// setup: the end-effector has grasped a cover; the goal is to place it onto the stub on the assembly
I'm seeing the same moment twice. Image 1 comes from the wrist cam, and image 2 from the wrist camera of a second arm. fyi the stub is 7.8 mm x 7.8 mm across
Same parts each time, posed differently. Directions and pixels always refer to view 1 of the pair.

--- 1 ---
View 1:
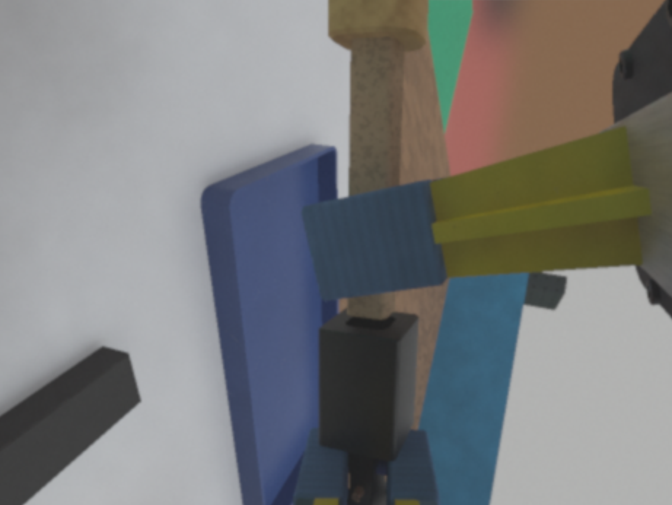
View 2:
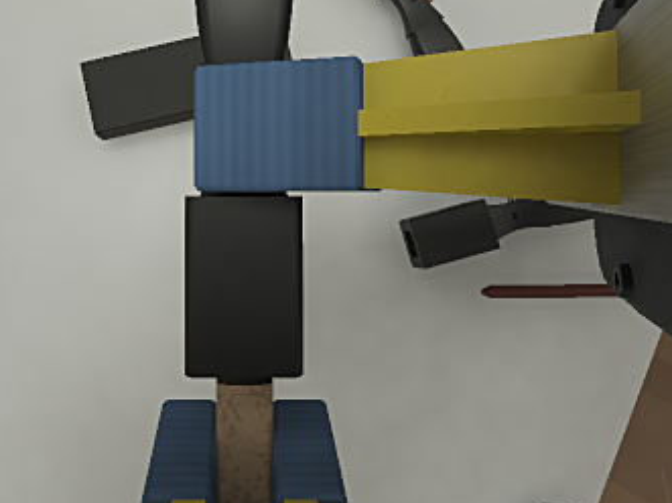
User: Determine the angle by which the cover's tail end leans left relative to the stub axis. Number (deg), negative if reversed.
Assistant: 0
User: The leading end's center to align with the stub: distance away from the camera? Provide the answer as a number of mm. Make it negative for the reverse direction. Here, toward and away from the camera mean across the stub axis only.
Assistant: 0
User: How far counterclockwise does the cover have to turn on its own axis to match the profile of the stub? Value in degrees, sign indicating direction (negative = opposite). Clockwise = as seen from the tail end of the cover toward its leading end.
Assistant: 0
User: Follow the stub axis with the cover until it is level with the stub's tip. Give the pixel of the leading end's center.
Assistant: (371, 311)

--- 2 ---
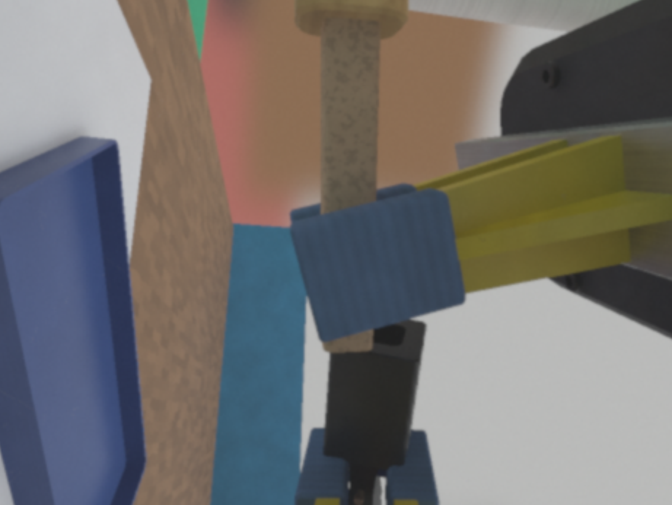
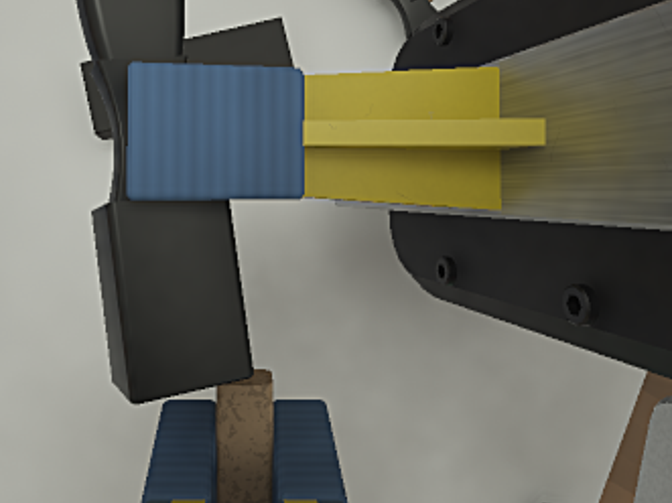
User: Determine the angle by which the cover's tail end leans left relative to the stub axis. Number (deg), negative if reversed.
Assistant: 4
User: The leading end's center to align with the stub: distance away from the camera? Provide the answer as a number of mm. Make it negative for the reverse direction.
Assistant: -9
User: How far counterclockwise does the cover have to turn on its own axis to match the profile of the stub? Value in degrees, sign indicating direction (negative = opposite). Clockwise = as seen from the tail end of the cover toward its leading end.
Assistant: -20
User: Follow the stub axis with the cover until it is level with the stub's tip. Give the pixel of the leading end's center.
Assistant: (381, 323)

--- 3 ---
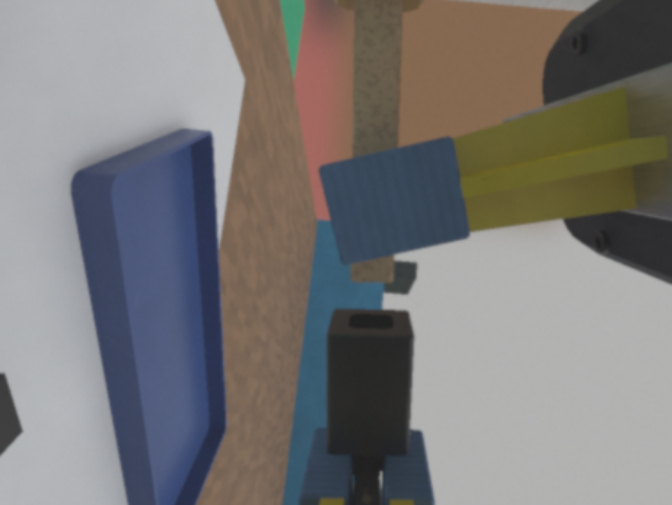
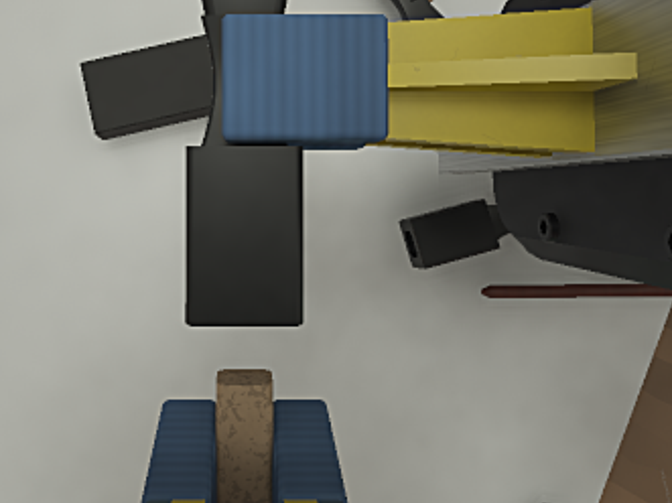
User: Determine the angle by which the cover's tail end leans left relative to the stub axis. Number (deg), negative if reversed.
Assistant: 0
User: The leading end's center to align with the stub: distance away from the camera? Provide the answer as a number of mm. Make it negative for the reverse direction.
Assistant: 0
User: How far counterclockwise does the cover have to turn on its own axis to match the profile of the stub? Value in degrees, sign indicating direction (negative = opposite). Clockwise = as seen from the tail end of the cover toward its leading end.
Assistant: 0
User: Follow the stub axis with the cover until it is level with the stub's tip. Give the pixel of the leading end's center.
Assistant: (372, 277)

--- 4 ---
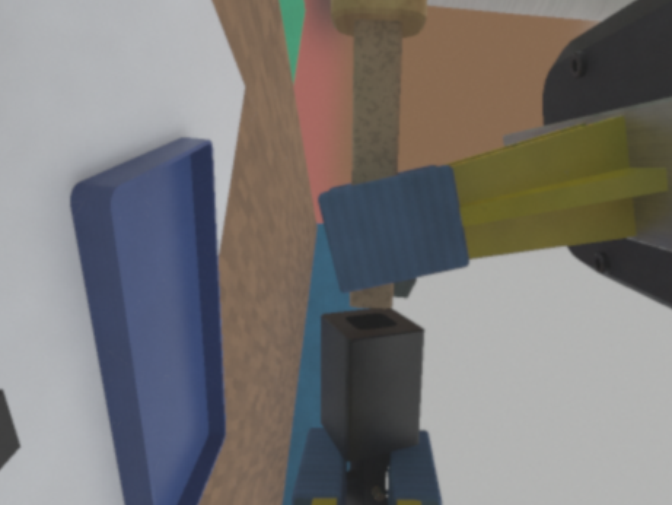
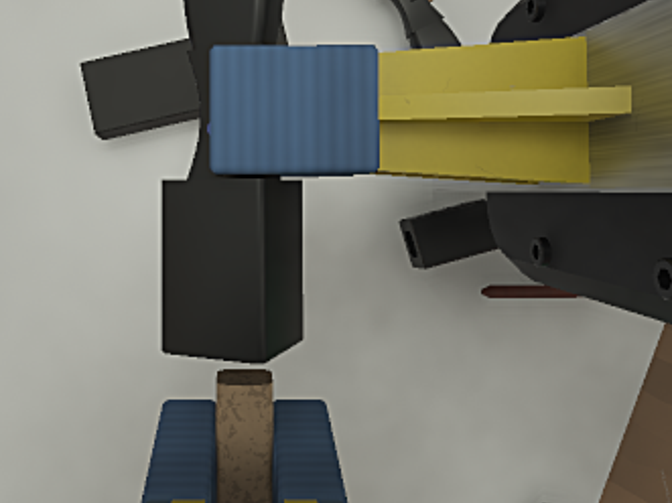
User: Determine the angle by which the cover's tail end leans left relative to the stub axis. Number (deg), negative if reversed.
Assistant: 0
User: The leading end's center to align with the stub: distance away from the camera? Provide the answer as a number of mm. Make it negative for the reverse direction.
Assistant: -1
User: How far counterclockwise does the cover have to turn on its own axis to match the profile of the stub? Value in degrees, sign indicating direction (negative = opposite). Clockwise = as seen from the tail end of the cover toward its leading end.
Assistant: 25
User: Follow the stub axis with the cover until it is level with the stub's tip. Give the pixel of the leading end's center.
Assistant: (371, 299)

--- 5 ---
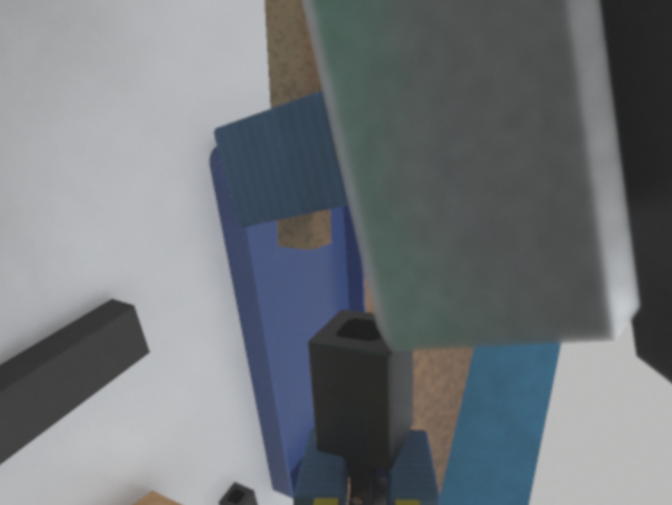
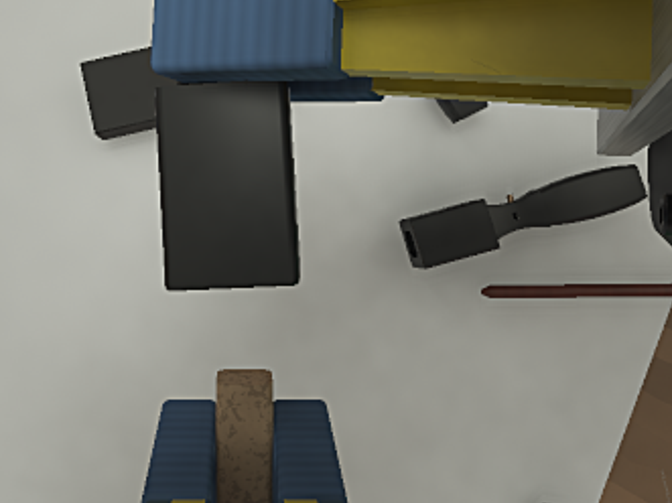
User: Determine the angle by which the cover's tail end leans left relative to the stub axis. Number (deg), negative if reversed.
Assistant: -2
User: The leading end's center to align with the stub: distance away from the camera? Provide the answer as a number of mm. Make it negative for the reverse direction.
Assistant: 5
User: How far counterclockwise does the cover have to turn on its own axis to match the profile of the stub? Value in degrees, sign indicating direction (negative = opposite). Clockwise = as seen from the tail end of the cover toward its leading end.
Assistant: 5
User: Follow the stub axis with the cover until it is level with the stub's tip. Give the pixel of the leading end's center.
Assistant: (362, 248)

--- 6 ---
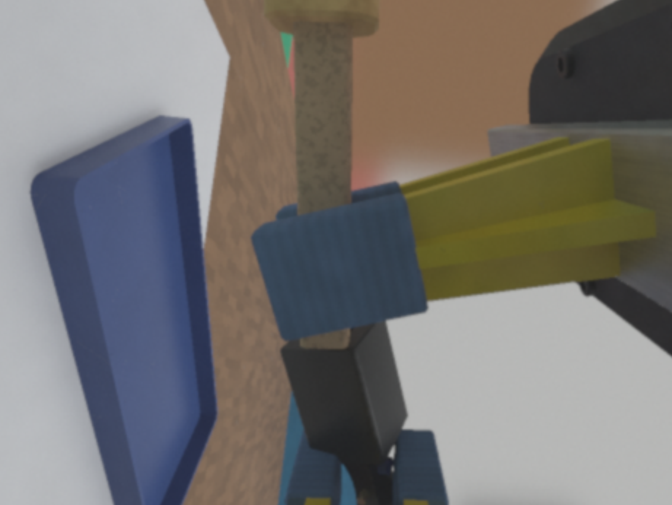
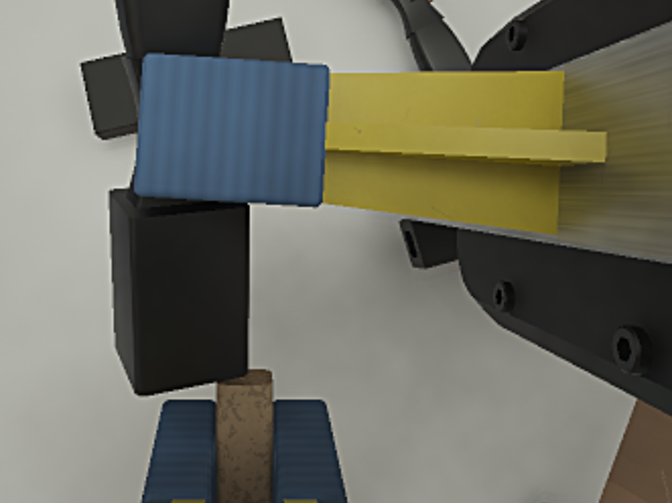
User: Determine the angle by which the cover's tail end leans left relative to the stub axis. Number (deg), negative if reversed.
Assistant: -14
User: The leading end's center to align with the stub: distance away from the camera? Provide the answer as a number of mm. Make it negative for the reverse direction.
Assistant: -9
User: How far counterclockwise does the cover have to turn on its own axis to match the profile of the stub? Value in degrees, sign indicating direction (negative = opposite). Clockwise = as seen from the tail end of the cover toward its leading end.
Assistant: -22
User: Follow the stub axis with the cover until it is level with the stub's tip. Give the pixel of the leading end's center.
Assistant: (333, 317)
